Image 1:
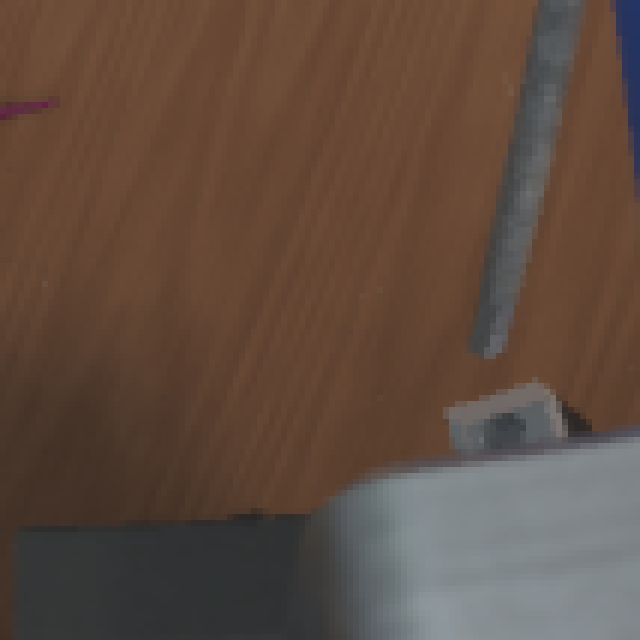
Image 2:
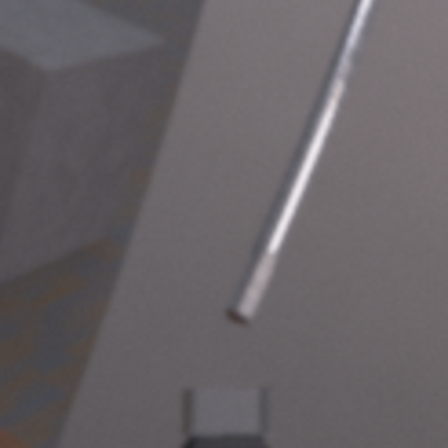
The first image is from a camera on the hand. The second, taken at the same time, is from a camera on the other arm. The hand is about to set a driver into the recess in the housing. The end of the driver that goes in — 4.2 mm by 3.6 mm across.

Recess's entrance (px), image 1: x=501, y=432
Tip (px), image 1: x=485, y=344
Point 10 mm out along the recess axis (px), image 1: x=474, y=413
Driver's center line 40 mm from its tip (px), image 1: x=542, y=99
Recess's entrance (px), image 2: x=226, y=388
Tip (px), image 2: x=236, y=318
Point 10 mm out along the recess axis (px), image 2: x=227, y=310
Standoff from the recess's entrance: 9.5 mm
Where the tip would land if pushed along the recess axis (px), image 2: x=235, y=387
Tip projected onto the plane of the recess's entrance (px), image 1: x=510, y=365
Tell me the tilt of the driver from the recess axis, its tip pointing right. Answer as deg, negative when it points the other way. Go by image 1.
-25
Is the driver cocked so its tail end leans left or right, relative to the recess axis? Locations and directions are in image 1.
Right
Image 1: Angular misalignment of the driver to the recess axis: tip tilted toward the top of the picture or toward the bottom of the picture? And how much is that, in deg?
Down, 16°
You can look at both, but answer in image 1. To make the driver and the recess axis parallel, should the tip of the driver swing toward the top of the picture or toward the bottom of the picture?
Up
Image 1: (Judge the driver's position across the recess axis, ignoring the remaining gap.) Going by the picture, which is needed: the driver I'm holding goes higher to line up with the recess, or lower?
lower
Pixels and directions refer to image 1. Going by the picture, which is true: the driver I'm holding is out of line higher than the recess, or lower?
higher
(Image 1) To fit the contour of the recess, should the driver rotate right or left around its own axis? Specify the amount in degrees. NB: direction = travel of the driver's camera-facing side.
Hard to tell from this view: somewhere between 40° left and 1° right. A closer look or another angle would help.
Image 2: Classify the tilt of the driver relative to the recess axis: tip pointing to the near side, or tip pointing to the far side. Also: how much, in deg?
Near side, 20°
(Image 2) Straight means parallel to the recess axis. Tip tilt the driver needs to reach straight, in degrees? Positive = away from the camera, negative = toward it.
+20°
